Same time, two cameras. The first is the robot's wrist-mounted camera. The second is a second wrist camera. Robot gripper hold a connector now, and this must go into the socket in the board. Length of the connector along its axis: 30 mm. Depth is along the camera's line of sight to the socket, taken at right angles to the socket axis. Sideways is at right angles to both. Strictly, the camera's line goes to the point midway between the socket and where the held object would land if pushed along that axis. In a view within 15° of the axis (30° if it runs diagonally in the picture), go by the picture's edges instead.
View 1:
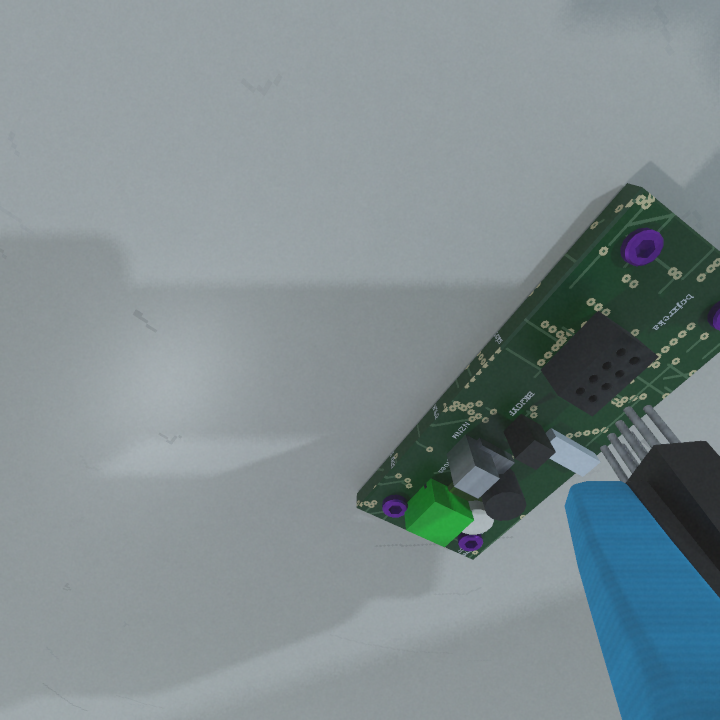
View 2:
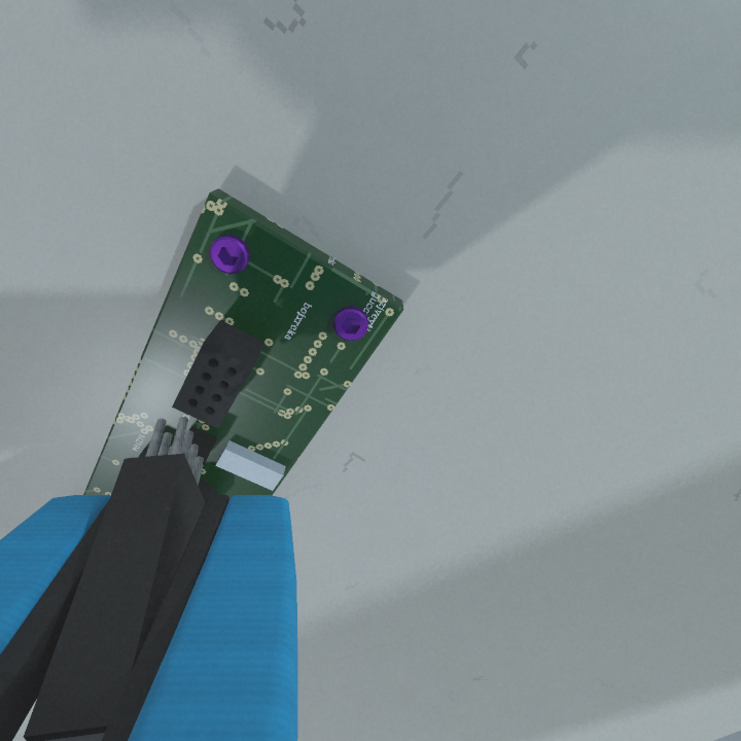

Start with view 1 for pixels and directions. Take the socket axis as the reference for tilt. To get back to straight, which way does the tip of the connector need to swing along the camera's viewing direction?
Away from the camera
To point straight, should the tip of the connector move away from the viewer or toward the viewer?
away
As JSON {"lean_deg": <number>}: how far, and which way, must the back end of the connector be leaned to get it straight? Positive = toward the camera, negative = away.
{"lean_deg": 13.7}
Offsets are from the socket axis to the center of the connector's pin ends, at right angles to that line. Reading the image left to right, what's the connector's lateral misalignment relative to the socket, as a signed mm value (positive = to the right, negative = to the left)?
-2.6 mm
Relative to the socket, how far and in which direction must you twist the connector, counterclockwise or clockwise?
Twist it 32.0° clockwise.
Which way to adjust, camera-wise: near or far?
Near.
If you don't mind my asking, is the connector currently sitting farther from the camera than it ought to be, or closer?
farther
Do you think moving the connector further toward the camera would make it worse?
No
